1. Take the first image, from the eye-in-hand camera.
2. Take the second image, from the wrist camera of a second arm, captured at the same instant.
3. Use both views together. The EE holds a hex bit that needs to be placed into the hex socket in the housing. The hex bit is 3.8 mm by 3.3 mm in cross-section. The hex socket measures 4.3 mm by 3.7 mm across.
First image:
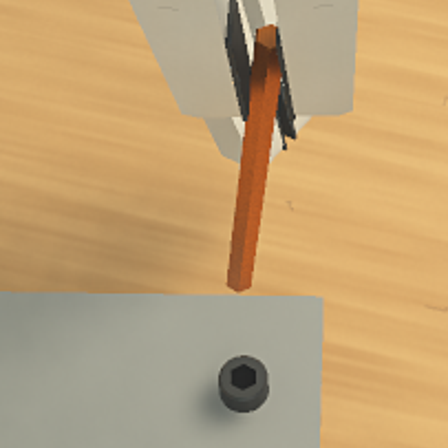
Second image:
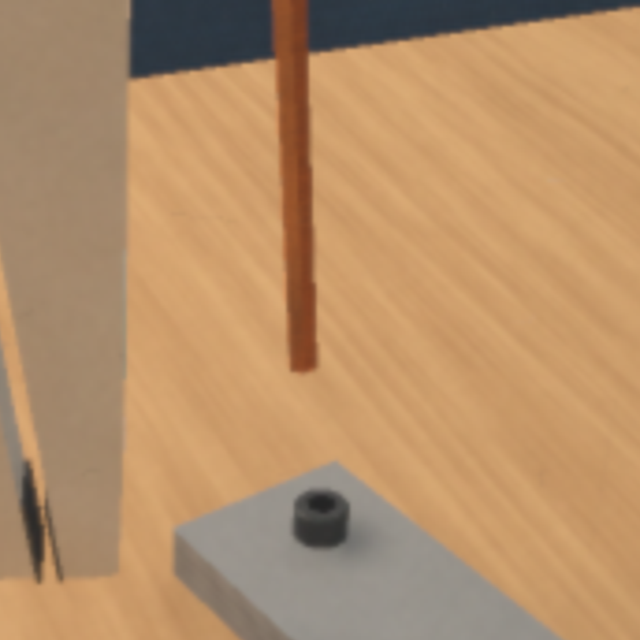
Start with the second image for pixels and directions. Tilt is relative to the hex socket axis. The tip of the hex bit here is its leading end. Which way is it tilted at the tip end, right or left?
right
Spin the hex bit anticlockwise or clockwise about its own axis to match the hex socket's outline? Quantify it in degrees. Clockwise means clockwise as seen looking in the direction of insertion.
anticlockwise, 1 deg
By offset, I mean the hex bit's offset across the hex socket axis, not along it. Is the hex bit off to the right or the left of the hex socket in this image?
The left
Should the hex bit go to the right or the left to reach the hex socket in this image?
The right
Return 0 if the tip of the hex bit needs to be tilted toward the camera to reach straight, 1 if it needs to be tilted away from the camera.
1
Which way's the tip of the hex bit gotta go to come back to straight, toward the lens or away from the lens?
Away
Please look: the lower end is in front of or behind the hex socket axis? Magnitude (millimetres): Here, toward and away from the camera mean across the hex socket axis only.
in front, 2.8 mm
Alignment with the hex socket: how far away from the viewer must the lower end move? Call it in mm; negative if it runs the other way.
2.8
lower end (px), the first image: (239, 281)
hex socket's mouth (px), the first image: (243, 377)
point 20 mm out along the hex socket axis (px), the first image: (237, 317)
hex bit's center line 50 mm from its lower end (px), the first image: (267, 65)
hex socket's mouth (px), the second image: (322, 503)
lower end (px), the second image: (303, 367)
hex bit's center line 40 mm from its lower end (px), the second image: (290, 23)
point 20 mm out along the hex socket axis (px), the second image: (331, 371)
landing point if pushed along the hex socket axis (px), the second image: (294, 515)
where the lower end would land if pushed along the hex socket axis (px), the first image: (244, 349)
